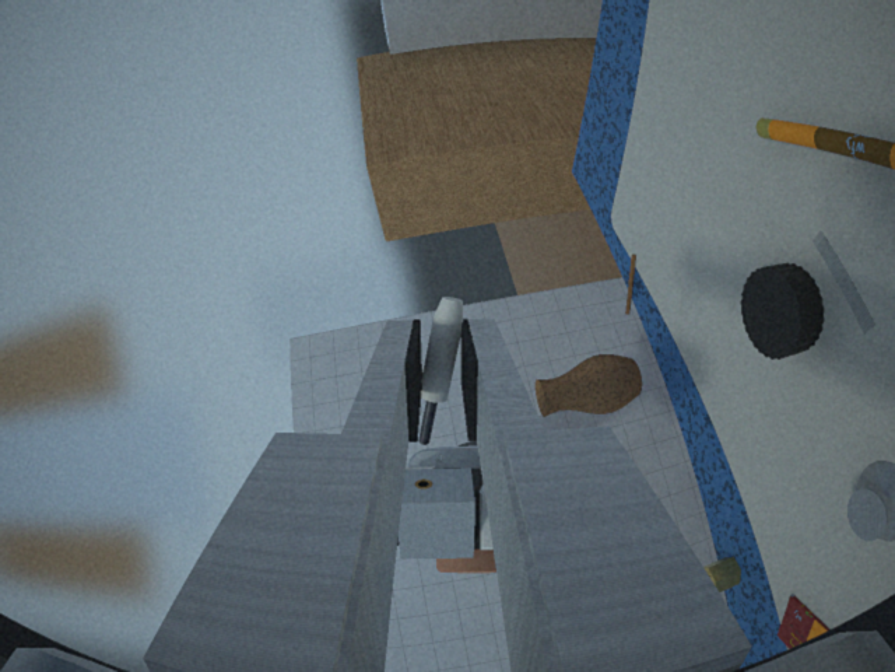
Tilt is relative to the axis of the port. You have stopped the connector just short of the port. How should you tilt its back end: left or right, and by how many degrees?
Left, 12°
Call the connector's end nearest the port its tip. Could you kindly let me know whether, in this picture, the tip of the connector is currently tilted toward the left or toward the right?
The tip is tilted toward the left.
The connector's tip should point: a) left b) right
b
